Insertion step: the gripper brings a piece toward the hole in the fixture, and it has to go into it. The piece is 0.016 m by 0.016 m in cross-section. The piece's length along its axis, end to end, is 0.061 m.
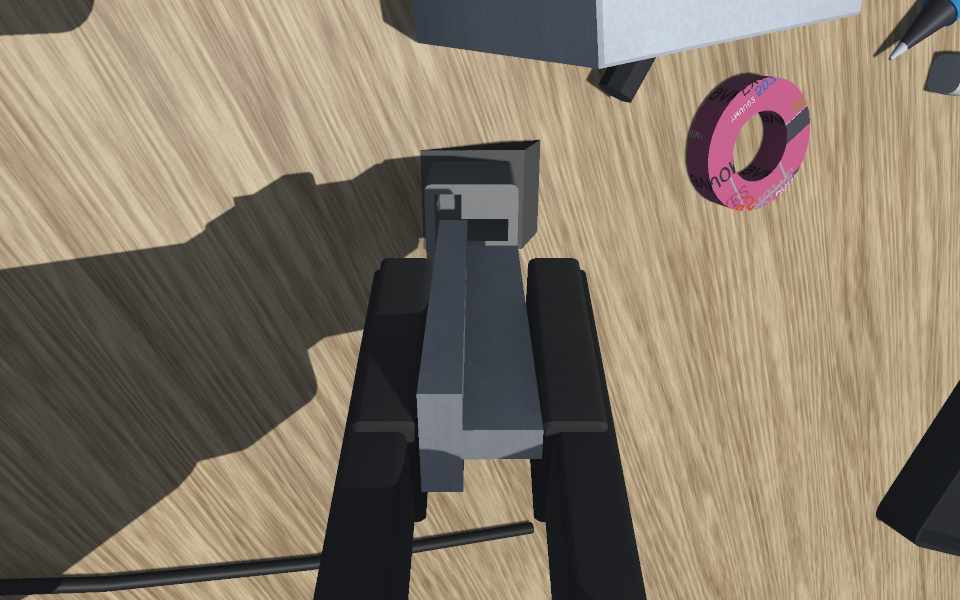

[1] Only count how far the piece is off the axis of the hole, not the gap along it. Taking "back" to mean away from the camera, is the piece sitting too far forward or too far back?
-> too far back
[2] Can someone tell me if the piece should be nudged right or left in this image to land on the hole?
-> It should be nudged left.
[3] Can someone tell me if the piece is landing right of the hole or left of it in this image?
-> It's landing right of it.
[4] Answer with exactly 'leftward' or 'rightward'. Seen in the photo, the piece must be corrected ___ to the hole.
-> leftward
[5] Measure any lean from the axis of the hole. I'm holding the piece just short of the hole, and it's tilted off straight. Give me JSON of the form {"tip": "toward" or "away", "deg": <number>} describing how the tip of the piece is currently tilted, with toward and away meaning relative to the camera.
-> {"tip": "toward", "deg": 4}
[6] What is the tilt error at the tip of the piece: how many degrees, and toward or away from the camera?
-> 4° toward the camera
